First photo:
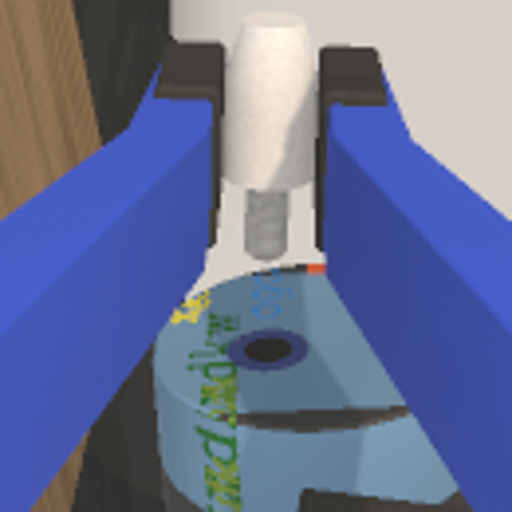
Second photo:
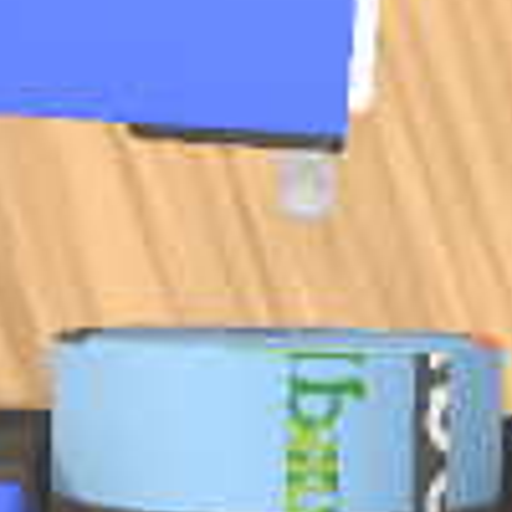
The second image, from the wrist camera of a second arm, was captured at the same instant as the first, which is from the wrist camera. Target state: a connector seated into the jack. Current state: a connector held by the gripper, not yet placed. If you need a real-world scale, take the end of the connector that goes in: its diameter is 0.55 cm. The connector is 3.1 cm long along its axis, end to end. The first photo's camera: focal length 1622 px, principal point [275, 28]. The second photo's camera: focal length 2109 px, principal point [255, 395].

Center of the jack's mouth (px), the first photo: [268, 349]
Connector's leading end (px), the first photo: [265, 255]
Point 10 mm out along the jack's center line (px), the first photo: [263, 279]
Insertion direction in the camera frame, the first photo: [0.05, 0.95, 0.32]
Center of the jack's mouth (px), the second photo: [250, 331]
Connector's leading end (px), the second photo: [300, 219]
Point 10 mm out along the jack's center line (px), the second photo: [251, 228]
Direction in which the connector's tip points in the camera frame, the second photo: [-0.07, 0.98, 0.17]
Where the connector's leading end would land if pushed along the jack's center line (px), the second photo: [298, 332]
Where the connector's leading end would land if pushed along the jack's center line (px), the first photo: [270, 331]
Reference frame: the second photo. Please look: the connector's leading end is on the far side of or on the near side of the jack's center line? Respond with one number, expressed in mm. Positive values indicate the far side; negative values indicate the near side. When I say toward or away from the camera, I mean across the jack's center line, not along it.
-0.2
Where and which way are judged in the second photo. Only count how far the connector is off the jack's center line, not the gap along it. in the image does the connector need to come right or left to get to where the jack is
left
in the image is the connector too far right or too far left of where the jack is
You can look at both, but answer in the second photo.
too far right
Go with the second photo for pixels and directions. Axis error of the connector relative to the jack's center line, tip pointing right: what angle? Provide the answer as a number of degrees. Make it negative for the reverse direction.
-3
